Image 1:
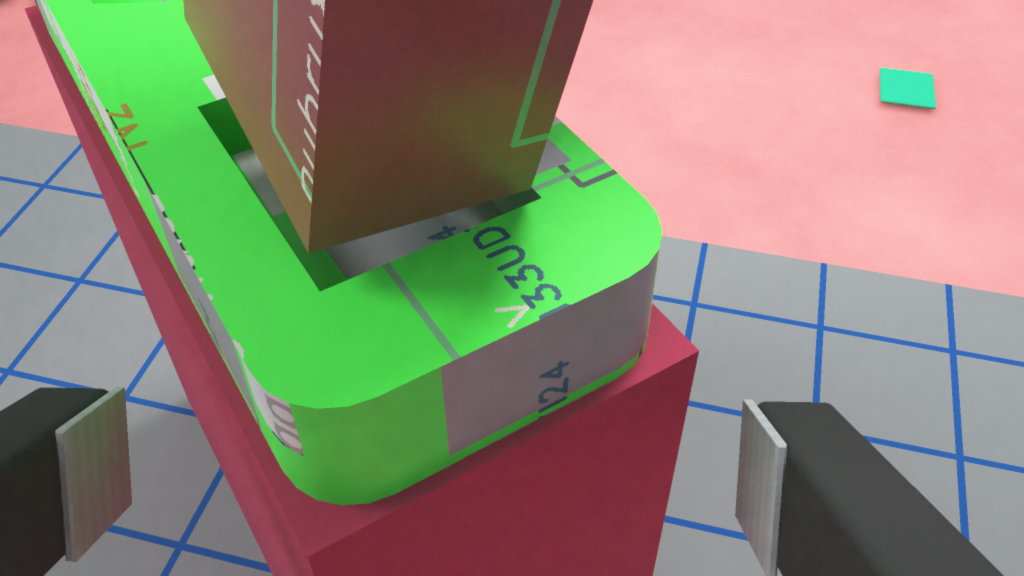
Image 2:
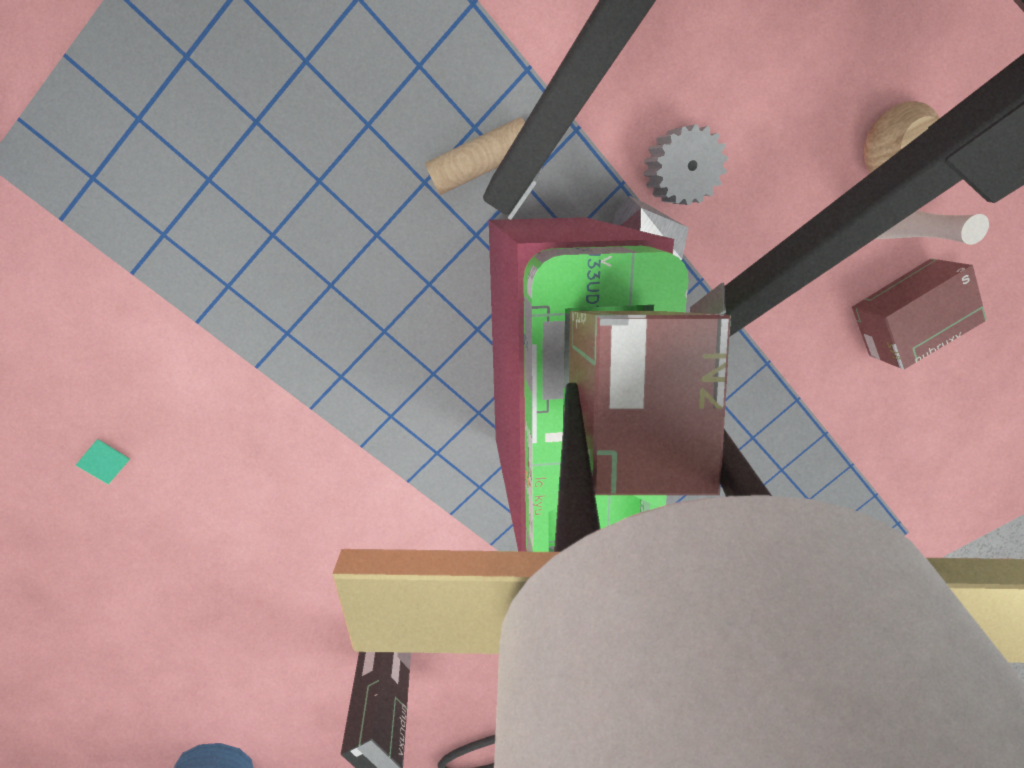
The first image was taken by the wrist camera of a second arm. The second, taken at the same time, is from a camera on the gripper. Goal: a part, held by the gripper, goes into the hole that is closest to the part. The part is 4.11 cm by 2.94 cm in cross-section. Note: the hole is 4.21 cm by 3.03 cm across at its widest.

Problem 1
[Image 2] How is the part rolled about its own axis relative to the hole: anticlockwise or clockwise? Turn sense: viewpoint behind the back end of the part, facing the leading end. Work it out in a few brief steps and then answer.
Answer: Across its leading end, its midline runs from [611, 431] to [614, 313]
Matched to the hole, that would run from [613, 431] to [613, 313]
So it's rolled about 2° clockwise
So: Clockwise
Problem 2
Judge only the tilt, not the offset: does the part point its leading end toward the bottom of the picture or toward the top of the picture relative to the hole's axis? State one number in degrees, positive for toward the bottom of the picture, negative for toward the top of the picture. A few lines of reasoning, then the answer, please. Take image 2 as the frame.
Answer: Leading end at [613, 373]
50 mm back along its center line: [650, 401]
If it were straight, that would be at [673, 441]
The difference has a component of 39.4 px toward the top of the picture
At about 3.79 px/mm, that's 39.4 / 3.79 = 10.4 mm
Its back end leans asin(10.4 / 50) = 12° that way, so its leading end points toward the bottom of the picture
So: +12
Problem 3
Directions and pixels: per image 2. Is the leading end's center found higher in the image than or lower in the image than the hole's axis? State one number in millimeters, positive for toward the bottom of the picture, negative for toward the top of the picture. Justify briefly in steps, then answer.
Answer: Leading end at [613, 373], hole at [607, 366]
Gap along the axis ≈ 7.0 mm
Pushed straight in, it lands at [607, 366]
Its miss has a component of 0.0 px toward the top of the picture
Scale that way ≈ 2.76 px/mm
Offset = 0.0 / 2.76 = 0.0 mm
So: 0.0
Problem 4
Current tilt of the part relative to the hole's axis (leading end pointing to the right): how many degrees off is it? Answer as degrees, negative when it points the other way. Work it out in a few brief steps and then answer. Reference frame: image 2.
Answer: Leading end at [613, 373]
50 mm back along its center line: [650, 401]
If it were straight, that would be at [673, 441]
The difference has a component of 25.0 px to the left
At about 3.98 px/mm, that's 25.0 / 3.98 = 6.3 mm
Its back end leans asin(6.3 / 50) = 7° that way, so its leading end points to the right
So: +7
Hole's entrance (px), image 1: [360, 149]
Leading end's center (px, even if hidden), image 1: [353, 106]
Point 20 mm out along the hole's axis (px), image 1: [339, 15]
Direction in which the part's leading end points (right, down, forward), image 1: [-0.21, 0.59, 0.78]
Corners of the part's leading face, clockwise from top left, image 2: [572, 313], [657, 313], [652, 431], [570, 431]
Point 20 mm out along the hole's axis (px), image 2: [625, 387]
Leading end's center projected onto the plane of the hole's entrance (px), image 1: [360, 149]
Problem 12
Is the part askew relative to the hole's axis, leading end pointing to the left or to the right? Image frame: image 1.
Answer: Left
